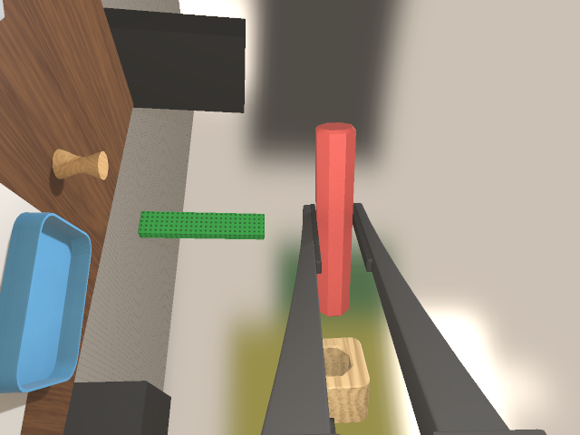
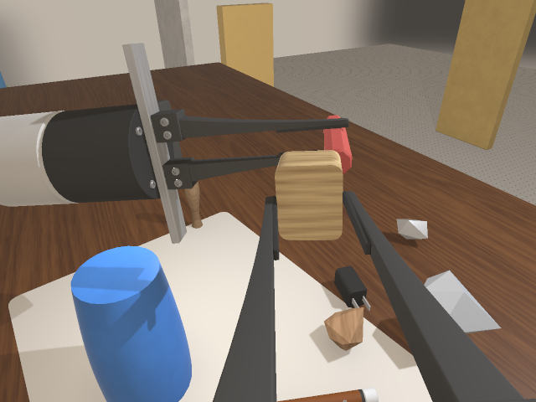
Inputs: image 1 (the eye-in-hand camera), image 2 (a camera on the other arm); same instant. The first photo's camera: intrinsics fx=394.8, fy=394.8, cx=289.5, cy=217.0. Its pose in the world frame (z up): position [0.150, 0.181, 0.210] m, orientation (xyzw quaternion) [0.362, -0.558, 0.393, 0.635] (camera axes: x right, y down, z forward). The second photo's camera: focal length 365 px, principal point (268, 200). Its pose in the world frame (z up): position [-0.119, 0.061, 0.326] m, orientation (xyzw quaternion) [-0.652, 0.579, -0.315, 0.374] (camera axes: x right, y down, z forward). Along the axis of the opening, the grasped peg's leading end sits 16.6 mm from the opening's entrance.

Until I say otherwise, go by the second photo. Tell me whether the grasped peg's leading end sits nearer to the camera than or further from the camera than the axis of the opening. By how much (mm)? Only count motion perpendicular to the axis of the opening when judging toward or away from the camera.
Nearer, 1.5 mm

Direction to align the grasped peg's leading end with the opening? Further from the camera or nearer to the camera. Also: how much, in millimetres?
Further, 1.5 mm

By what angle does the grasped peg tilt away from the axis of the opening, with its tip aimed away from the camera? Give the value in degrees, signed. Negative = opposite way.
0

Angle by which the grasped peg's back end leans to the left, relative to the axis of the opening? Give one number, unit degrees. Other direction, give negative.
0

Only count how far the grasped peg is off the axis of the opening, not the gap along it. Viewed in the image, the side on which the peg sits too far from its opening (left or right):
Right

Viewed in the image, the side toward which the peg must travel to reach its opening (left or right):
Left
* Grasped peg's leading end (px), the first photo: (332, 307)
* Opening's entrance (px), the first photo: (331, 360)
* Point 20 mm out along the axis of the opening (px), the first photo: (332, 321)
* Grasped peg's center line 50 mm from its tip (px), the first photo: (334, 198)
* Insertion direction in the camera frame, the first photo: [0.04, 0.90, 0.43]
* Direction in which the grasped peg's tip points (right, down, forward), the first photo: [0.03, 0.90, 0.43]
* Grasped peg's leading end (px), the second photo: (338, 162)
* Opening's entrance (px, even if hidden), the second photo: (311, 179)
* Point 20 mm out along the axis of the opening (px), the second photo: (312, 164)
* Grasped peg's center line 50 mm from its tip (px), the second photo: (334, 135)
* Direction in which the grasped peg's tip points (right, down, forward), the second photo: [-0.13, 0.43, -0.89]
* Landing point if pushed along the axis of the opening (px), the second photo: (339, 175)
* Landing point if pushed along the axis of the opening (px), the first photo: (332, 337)
